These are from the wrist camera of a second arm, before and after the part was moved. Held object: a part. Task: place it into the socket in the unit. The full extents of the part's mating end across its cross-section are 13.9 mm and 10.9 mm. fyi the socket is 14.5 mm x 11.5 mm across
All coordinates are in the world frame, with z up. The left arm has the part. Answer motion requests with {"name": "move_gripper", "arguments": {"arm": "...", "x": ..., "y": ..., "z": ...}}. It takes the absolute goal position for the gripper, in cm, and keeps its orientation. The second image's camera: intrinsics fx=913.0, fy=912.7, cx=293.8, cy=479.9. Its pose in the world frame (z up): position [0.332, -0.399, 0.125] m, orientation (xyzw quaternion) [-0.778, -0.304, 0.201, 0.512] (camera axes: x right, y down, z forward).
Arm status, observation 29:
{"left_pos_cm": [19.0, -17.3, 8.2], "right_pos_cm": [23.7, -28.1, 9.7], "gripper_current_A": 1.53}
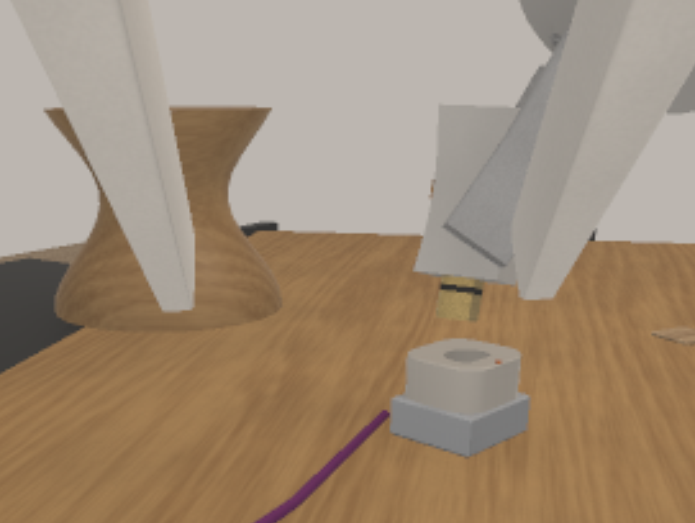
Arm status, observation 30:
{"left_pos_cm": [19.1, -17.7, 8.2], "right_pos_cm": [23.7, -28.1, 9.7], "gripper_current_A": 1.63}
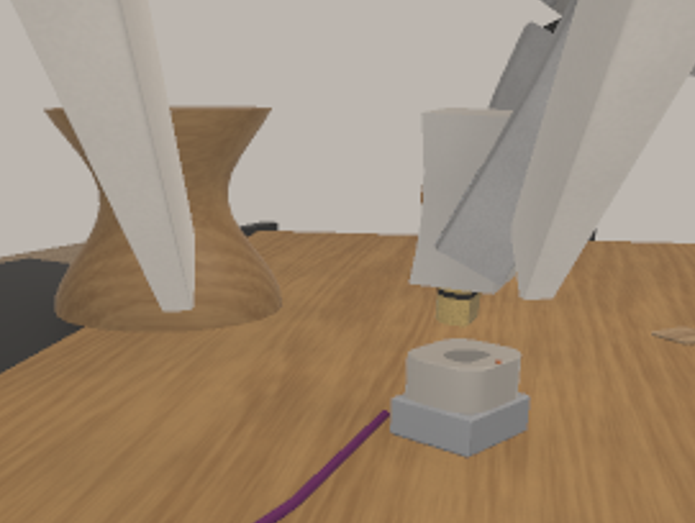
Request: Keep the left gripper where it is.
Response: {"name": "move_gripper", "arguments": {"arm": "left", "x": 19.1, "y": -17.7, "z": 8.2}}
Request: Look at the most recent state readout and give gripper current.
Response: 1.63 A
